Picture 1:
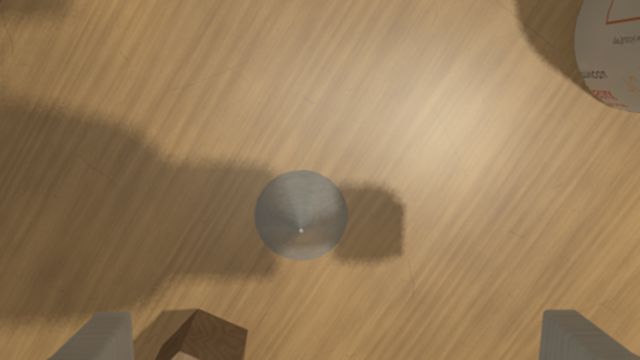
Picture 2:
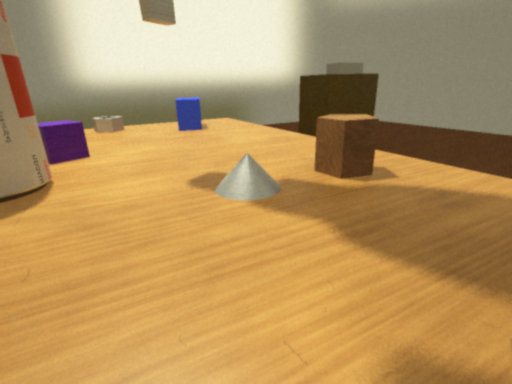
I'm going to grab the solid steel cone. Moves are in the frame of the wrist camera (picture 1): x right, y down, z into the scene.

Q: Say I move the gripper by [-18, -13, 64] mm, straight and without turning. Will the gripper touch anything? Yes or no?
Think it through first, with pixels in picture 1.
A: Path of the gripper's tip: [339, 348] to [287, 263]
Height above the table: 103 mm to 37 mm
Nothing is in the way.
Answer: No
